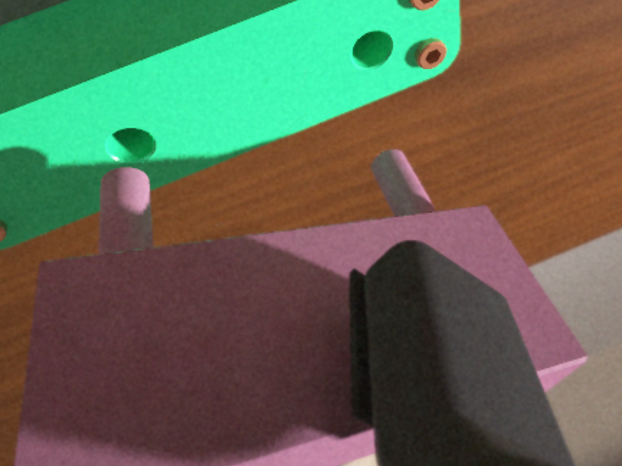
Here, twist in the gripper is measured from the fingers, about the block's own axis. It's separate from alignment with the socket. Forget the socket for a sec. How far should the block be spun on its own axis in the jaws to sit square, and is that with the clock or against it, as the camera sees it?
28 degrees with the clock
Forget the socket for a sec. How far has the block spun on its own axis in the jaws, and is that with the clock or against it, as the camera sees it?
28 degrees against the clock
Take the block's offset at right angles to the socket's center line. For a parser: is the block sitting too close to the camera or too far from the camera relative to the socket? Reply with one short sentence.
It is too far from the camera.
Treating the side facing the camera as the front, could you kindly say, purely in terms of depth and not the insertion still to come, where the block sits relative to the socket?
Behind it
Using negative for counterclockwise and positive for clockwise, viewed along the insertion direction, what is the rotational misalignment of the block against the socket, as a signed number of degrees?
+26°
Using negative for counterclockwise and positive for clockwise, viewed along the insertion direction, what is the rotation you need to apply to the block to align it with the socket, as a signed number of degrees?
-26°
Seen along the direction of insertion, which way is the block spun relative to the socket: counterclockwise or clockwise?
It's spun clockwise.
